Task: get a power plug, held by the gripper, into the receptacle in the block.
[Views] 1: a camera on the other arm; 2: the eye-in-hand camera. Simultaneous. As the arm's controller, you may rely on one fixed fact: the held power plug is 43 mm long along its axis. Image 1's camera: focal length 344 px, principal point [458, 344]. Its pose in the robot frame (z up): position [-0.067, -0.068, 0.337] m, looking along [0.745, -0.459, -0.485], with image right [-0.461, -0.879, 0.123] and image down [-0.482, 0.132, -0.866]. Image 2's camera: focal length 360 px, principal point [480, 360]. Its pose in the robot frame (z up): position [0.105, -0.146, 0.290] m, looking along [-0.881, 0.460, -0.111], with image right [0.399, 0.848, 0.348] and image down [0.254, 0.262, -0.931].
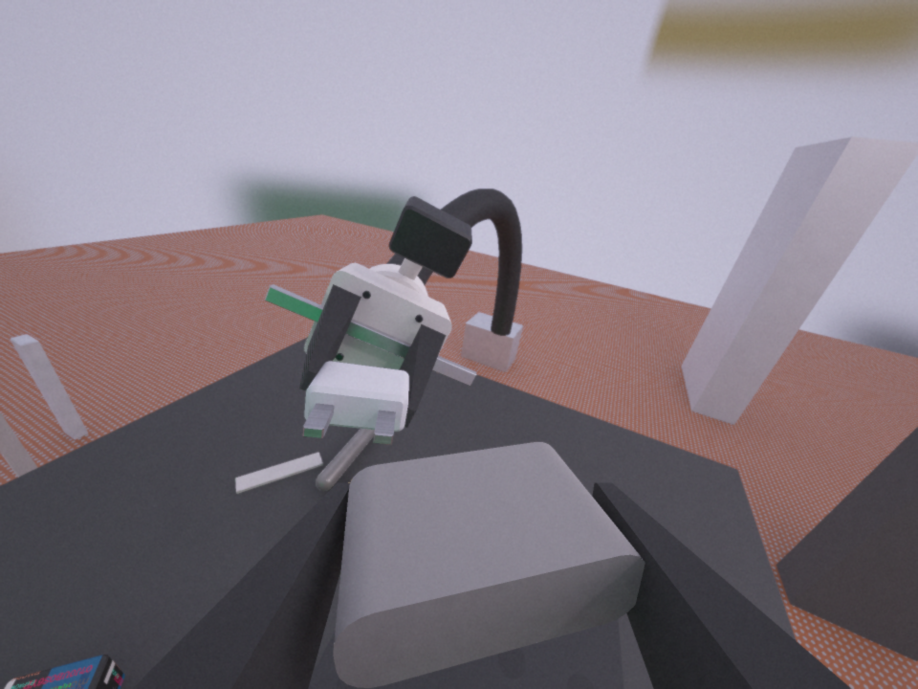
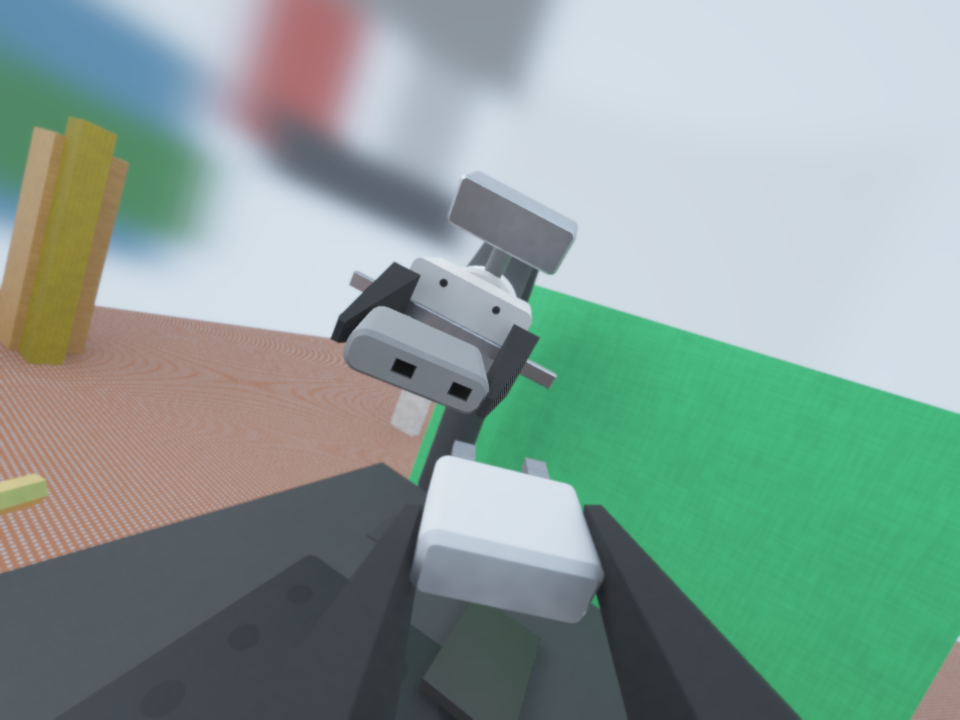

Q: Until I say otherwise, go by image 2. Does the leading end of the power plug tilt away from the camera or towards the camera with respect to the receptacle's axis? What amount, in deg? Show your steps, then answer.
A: If it were straight, the power plug would be seen about 37° from end-on
It's seen about 34° from end-on
Its back end leans 37 - 34 = 3° towards the camera, so its leading end points away from the camera
Answer: Away, 3°
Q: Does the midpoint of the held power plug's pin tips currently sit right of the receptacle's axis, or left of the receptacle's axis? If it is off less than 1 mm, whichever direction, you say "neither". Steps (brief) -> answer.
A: Leading end at [498, 455], receptacle at [432, 380]
Gap along the axis ≈ 28.7 mm
Pushed straight in, it lands at [489, 409]
Its miss has a component of 54.7 px right
Scale that way ≈ 2.71 px/mm
Offset = 54.7 / 2.71 = 20.2 mm
Answer: Right
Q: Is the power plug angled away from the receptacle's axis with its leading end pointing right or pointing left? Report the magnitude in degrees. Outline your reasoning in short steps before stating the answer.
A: Leading end at [498, 455]
30 mm back along its center line: [503, 532]
If it were straight, that would be at [515, 536]
The difference has a component of 12.0 px left
At about 4.4 px/mm, that's 12.0 / 4.4 = 2.7 mm
Its back end leans asin(2.7 / 30) = 5° that way, so its leading end points right
Answer: Right, 5°
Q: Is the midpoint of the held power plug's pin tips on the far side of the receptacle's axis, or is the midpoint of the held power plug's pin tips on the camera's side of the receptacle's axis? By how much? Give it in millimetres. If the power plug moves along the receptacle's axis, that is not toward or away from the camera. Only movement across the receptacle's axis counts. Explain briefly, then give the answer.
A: Image 2: leading end at [498, 455], receptacle at [432, 380]
Image 1: leading end at [348, 436], receptacle at [437, 478]
Let g be the gap along the axis, d the offset away from image 2's camera, and s the offset to the right in image 2
s ≈ 20.2 mm
In image 2 it looks 20.8 mm out along the axis: 0.41 g + 0.89 d - 0.17 s = 20.8
In image 1 it looks 20.3 mm out along the axis: 0.65 g - 0.59 d + 0.48 s = 20.3
Solving: g = 28.9 mm, d = 13.9 mm
Answer: Far side, 13.9 mm
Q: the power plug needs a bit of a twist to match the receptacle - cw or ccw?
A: cw
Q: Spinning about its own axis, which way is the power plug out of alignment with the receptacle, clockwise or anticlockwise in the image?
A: It's out anticlockwise.
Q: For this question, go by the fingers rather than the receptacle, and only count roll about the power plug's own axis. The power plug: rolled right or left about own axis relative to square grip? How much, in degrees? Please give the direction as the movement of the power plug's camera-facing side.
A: Right, 16°
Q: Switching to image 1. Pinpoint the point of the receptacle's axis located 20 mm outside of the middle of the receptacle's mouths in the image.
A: [427, 435]
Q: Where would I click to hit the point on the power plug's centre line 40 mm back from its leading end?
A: [365, 383]
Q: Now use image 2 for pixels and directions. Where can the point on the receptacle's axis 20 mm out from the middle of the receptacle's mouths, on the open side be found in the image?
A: [429, 407]
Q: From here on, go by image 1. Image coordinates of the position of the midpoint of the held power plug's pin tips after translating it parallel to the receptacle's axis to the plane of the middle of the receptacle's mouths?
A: [340, 501]
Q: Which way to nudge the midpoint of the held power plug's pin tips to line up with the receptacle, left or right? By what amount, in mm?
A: Right, 24.3 mm
